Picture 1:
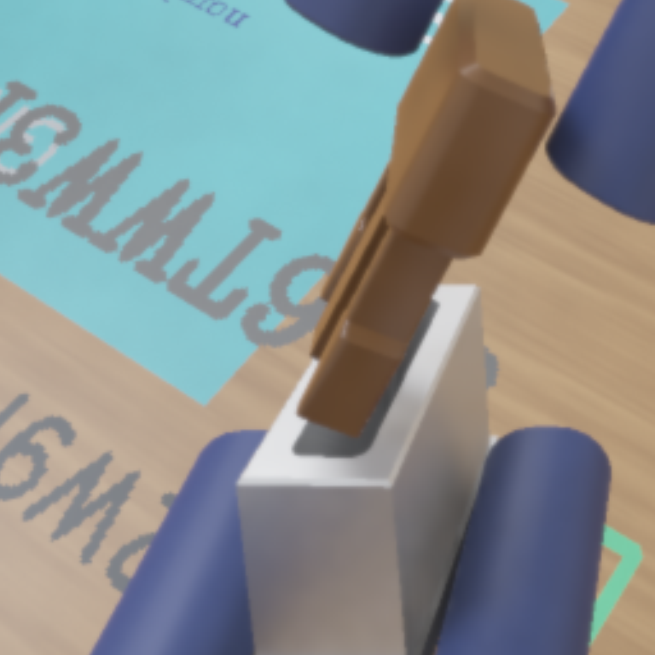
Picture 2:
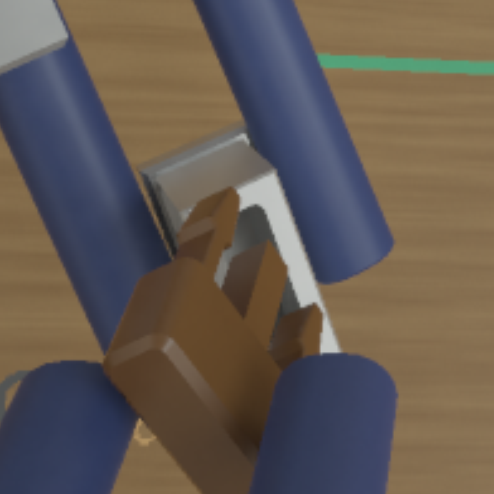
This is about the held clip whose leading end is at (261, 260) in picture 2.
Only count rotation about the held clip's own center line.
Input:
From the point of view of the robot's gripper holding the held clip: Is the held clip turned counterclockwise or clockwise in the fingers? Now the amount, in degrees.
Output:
27 degrees counterclockwise
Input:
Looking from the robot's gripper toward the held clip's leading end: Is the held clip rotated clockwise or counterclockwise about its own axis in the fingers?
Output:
Counterclockwise
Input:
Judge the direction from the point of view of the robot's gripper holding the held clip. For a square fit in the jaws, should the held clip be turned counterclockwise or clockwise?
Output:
Clockwise
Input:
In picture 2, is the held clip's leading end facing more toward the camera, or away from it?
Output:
Away
